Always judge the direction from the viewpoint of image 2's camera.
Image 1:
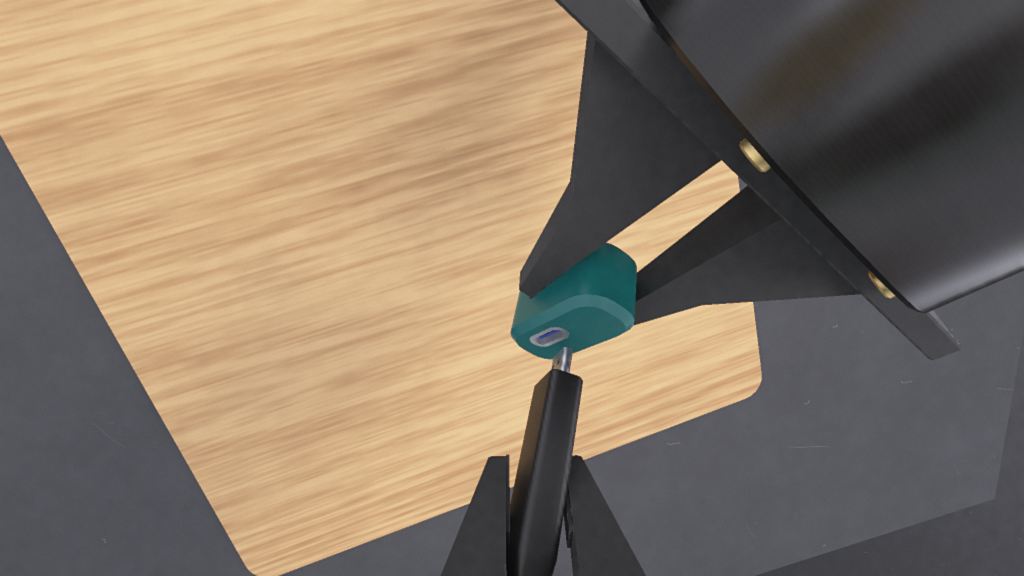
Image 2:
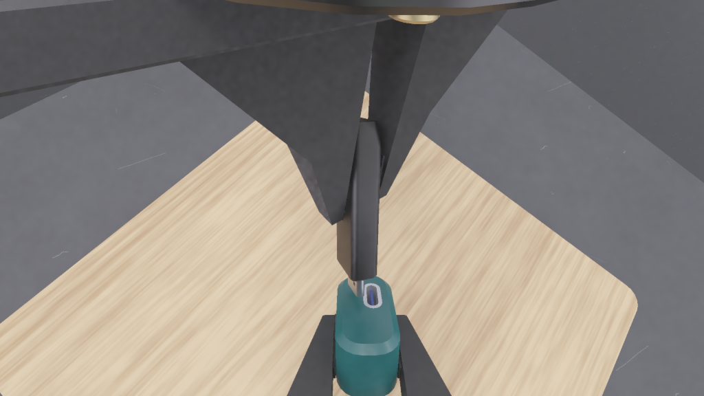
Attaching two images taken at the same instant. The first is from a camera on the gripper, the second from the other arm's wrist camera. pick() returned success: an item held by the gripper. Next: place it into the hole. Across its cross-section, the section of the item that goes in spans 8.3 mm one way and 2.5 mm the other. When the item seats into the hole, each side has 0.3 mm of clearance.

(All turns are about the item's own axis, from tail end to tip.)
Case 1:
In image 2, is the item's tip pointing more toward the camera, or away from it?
away

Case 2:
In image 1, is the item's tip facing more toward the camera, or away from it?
away

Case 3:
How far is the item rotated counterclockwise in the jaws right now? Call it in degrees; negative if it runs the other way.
-16
